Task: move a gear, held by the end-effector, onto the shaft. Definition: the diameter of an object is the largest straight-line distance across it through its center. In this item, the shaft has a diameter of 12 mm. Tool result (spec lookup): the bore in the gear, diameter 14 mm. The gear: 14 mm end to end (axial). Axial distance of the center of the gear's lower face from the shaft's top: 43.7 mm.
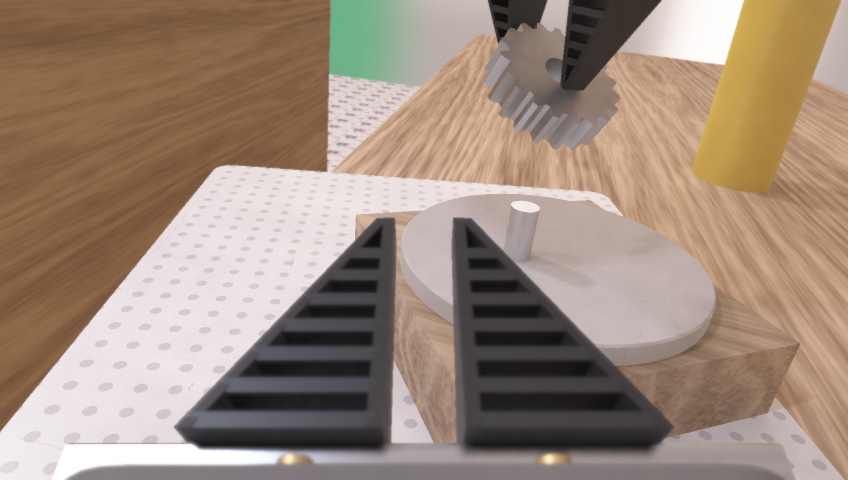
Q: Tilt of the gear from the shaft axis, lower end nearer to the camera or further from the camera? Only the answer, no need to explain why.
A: further
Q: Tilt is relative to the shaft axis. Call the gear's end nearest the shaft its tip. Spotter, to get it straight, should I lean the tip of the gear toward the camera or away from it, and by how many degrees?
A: Toward the camera, 27°
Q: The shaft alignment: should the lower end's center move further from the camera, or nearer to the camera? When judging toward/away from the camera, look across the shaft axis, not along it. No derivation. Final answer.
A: nearer
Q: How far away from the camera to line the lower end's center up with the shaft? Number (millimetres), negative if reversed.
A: -7.0
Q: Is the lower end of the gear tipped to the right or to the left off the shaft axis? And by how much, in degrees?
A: 22 degrees left
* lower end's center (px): (541, 98)
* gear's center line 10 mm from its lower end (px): (555, 80)
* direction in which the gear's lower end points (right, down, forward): [-0.36, 0.49, 0.79]
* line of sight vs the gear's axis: 55 degrees
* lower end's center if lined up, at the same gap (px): (544, 102)
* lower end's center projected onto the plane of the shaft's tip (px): (523, 199)
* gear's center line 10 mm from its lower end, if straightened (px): (546, 72)
